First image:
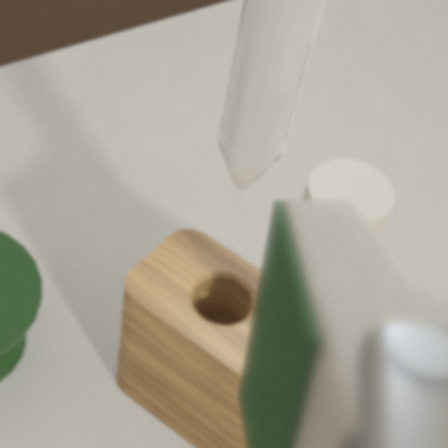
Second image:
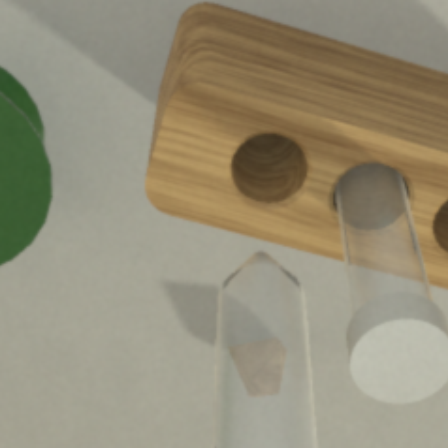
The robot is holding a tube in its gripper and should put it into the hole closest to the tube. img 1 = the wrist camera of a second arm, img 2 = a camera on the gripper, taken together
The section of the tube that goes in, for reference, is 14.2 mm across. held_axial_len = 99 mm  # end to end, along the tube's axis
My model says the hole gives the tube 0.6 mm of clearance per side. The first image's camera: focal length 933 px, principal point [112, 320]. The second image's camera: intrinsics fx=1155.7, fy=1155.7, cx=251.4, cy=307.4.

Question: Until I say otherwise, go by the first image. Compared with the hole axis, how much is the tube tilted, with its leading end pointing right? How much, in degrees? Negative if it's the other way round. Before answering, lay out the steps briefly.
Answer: Leading end at [241, 184]
30 mm back along its center line: [266, 76]
If it were straight, that would be at [266, 76]
The difference has a component of 0.0 px left
At about 5.17 px/mm, that's 0.0 / 5.17 = 0.0 mm
Its rear end leans asin(0.0 / 30) = 0° that way
=> 0

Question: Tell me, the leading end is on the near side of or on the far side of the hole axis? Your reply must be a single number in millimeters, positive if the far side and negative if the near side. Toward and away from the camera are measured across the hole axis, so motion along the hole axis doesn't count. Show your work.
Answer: The first image: leading end at [241, 184], hole at [223, 298]
The second image: leading end at [260, 260], hole at [269, 171]
Let g be the gap along the axis, d the offset away from the first image's camera, and s the offset to the right in the first image
s ≈ -1.7 mm
In the first image it looks 25.4 mm out along the axis: 0.62 g + 0.79 d = 25.4
In the second image it looks 14.9 mm out along the axis: 0.46 g - 0.88 d - 0.1 s = 14.9
Solving: g = 37.4 mm, d = 2.8 mm
=> +2.8
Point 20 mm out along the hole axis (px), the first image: [235, 247]
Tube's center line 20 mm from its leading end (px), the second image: [262, 327]
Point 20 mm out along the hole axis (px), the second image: [271, 221]
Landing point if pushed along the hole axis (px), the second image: [258, 160]
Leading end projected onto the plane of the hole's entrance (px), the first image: [218, 288]
